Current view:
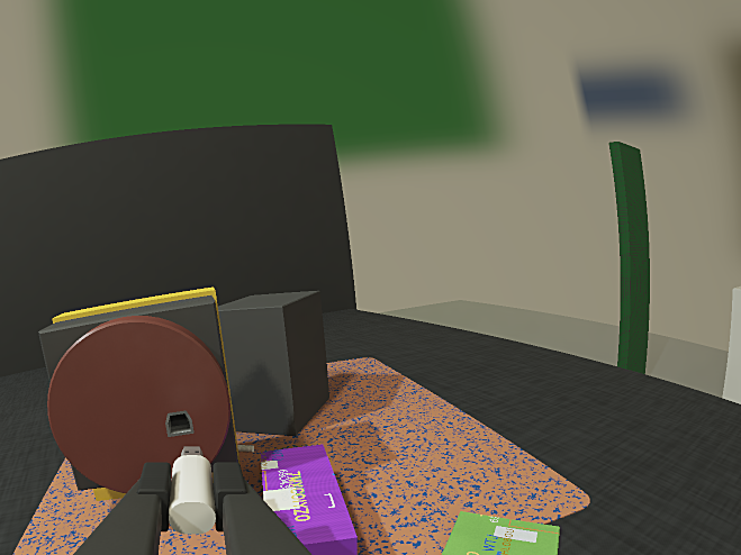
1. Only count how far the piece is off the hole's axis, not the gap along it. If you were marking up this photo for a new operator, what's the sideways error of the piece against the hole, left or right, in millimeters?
Right, 5 mm
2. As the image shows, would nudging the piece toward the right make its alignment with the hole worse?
Yes
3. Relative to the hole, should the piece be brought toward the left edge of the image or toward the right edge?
It should be brought toward the left edge.
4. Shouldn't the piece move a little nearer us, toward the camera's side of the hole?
Yes
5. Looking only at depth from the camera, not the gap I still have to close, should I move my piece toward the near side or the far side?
Toward the near side.
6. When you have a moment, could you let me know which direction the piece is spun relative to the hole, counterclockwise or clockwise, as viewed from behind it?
Clockwise
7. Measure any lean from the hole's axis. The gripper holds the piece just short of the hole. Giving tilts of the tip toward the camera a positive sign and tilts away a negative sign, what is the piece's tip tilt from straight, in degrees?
-3°
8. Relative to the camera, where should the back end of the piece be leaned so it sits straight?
Away from the camera
